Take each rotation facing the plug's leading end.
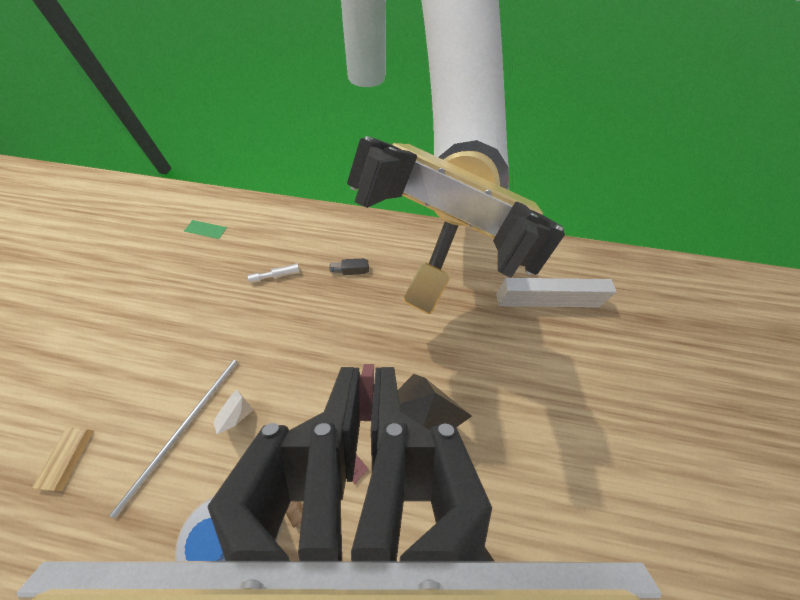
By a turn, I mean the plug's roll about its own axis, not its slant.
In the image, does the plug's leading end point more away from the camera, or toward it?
away
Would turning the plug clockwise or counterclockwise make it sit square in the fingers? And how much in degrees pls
clockwise, 0.9°
